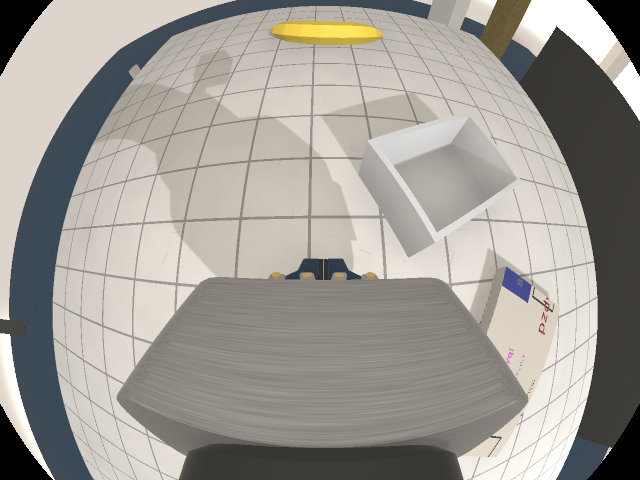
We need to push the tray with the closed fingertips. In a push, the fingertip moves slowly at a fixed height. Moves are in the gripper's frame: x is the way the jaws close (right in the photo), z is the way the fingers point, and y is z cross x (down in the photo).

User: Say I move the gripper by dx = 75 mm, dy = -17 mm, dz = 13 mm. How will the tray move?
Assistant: It slides, and turns counterclockwise by about 25° (seen from above).

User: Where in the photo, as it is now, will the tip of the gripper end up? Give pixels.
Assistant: (435, 235)

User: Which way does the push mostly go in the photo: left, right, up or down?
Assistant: right

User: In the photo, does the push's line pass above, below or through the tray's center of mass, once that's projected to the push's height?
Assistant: Below it

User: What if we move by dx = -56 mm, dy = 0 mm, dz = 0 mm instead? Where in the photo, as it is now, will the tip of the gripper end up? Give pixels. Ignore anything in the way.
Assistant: (232, 268)

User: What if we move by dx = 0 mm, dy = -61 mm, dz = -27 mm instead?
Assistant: (323, 164)

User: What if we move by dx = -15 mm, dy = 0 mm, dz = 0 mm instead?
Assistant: (297, 270)
